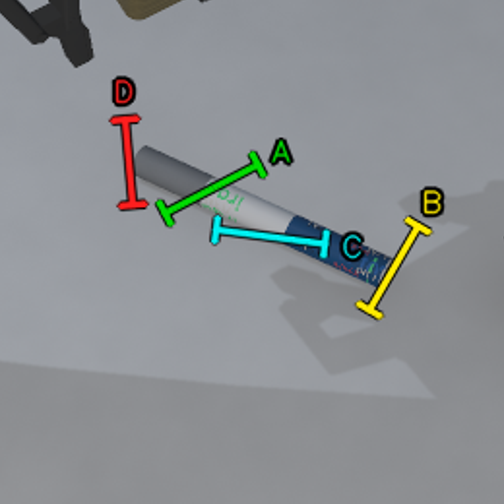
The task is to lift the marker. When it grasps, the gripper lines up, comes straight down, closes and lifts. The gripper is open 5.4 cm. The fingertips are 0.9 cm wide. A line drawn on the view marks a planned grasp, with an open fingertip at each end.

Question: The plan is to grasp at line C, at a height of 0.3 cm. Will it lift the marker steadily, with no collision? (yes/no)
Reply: no
